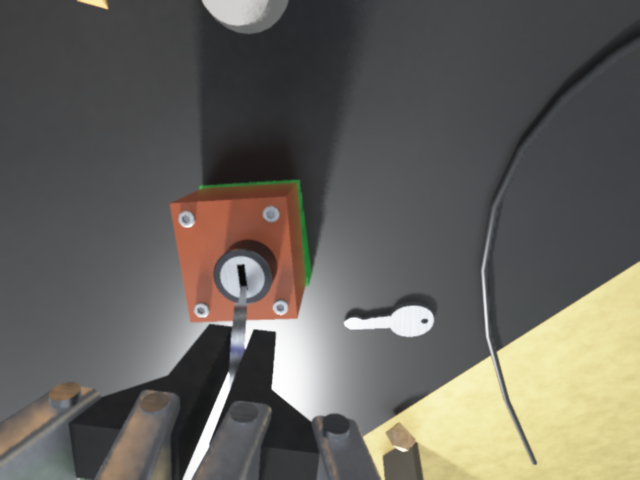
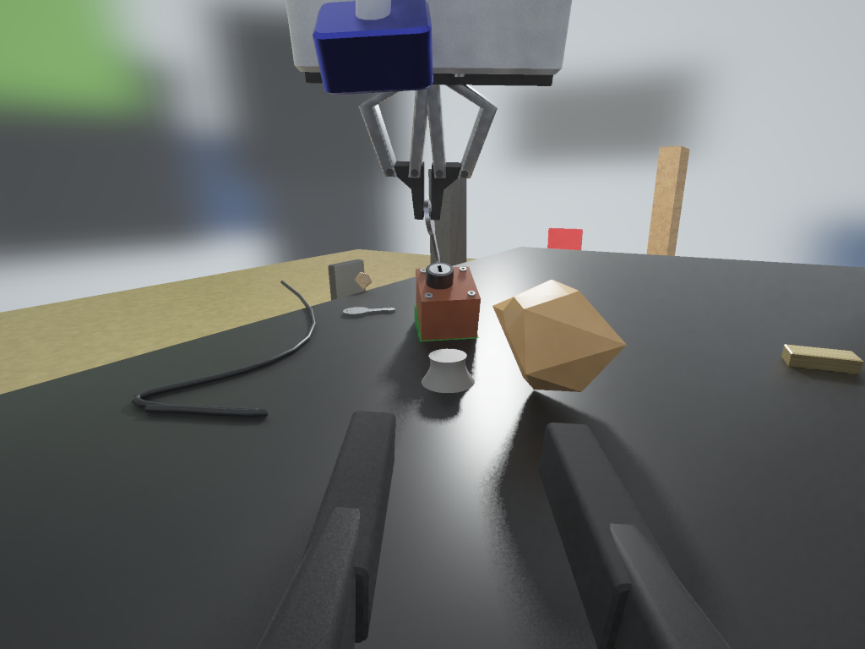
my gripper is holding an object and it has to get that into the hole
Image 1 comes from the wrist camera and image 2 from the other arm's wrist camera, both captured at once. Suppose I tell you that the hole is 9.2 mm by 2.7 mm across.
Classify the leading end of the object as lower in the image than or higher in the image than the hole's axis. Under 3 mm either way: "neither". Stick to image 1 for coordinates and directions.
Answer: Lower
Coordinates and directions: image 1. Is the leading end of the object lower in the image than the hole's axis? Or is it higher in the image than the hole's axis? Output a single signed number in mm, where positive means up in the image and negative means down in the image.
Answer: -5.4
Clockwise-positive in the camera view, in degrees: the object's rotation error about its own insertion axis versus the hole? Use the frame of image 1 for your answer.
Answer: 10°
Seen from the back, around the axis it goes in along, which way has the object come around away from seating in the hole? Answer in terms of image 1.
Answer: Clockwise
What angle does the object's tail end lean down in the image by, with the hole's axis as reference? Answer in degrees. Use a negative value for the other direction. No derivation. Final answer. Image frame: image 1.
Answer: -1
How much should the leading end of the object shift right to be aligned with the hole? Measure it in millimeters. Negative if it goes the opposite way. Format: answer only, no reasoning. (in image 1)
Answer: -0.6
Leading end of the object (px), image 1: (243, 295)
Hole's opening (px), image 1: (242, 277)
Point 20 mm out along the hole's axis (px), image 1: (224, 303)
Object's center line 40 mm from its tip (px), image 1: (237, 363)
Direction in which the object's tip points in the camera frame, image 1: [-0.15, -0.26, 0.96]
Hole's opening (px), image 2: (439, 268)
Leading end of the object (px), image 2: (438, 262)
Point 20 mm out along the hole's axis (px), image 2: (440, 242)
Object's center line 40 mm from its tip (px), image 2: (427, 209)
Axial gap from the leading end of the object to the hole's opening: 2.4 mm
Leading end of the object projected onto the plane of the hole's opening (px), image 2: (438, 265)
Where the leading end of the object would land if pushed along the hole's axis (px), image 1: (245, 292)
